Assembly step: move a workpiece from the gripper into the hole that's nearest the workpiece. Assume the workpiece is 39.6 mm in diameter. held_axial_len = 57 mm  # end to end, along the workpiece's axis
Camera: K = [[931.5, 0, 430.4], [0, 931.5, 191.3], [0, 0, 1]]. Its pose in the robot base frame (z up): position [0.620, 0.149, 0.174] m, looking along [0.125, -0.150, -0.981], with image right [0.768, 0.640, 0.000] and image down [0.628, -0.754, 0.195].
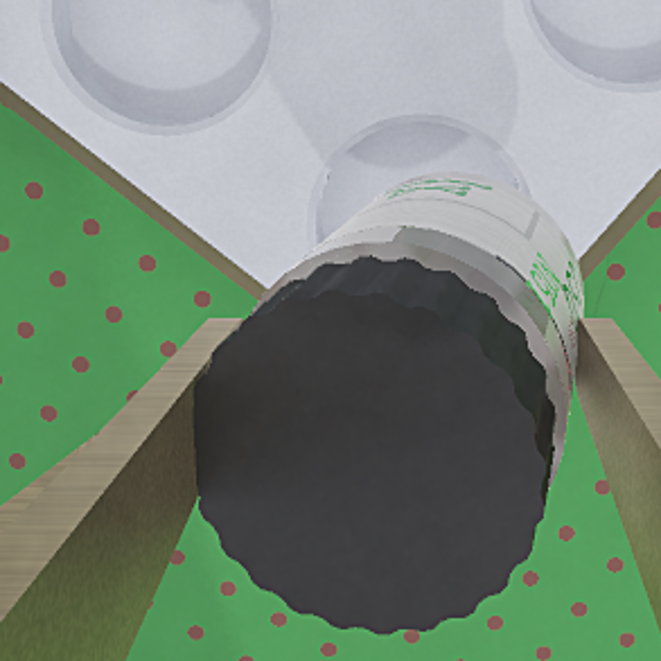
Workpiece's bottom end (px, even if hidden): (458, 291)
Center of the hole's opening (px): (420, 228)
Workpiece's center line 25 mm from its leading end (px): (425, 350)
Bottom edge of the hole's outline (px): (421, 329)
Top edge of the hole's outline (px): (420, 122)
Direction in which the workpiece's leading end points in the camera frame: [0.20, -0.21, 0.96]
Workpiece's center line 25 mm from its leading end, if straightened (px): (464, 348)
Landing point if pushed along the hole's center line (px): (453, 238)
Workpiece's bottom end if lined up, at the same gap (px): (418, 280)
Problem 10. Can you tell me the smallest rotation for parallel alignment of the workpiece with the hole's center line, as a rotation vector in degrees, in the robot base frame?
[-8, 8, 0]
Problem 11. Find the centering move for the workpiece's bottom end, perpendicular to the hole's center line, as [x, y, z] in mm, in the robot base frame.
[-6.1, -2.6, 0.0]
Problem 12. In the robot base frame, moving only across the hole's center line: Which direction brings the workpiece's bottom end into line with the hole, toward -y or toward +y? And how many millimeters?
2.6 mm -y
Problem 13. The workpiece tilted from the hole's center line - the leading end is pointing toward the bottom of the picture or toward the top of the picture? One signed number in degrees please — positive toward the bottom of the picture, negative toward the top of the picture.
-1
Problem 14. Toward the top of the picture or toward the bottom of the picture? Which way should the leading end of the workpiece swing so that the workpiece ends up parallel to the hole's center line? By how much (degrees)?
1° down
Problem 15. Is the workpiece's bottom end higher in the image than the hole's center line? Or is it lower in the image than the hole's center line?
Lower
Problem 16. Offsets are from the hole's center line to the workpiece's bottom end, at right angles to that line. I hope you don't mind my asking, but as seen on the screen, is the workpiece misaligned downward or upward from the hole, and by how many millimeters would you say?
Downward, 1.9 mm
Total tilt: 12°
